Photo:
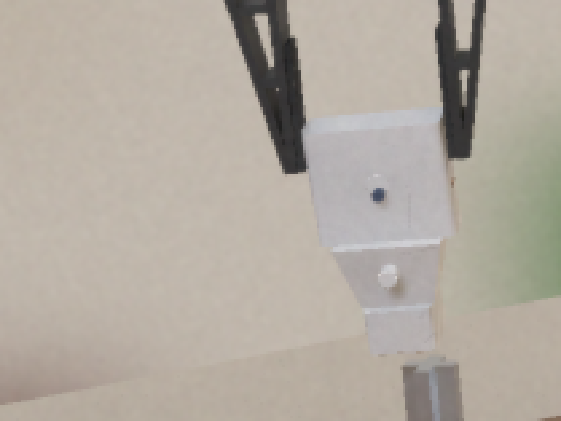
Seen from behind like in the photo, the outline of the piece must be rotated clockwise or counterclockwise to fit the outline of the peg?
clockwise

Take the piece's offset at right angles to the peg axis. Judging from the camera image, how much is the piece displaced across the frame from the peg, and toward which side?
5.5 mm toward the left

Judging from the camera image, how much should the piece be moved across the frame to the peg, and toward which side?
5.5 mm toward the right

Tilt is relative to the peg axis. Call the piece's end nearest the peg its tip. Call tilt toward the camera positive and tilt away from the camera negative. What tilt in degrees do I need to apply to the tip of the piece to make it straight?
+10°

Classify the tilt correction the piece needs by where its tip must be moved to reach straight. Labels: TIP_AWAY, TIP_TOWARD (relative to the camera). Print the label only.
TIP_TOWARD

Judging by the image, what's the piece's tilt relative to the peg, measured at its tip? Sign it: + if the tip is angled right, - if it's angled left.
3°

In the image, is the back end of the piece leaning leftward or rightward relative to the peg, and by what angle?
Leftward, 3°
